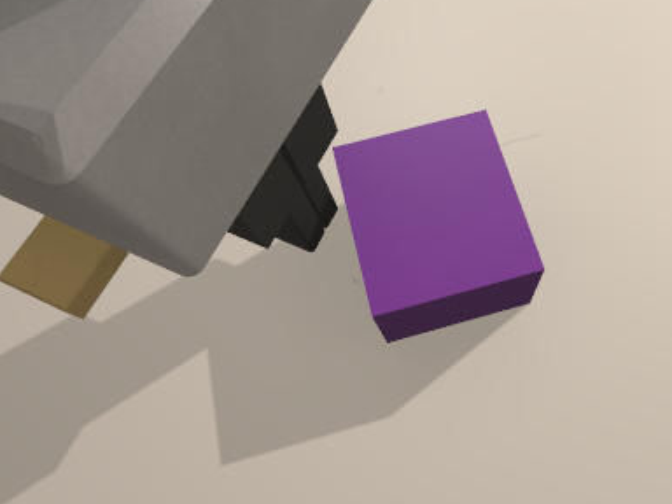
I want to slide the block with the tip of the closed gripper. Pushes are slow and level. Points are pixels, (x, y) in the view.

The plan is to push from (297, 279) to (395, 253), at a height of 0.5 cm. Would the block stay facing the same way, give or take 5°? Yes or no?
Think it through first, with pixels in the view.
In the view, it goes mostly right.
The center of mass is at (435, 229). Projected to the push's height, it's at (436, 243).
The push's line passes through the center of mass.
Pushing right, through the center of mass, slides it with almost no turn.
Answer: Yes
